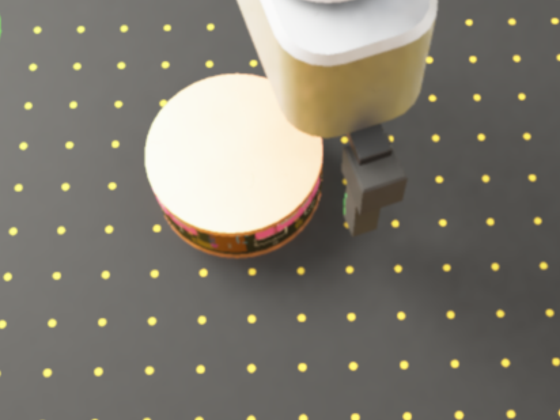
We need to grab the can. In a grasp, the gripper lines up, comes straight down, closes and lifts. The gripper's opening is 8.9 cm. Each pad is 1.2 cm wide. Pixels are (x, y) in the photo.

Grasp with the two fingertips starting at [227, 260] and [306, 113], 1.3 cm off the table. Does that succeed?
Yes
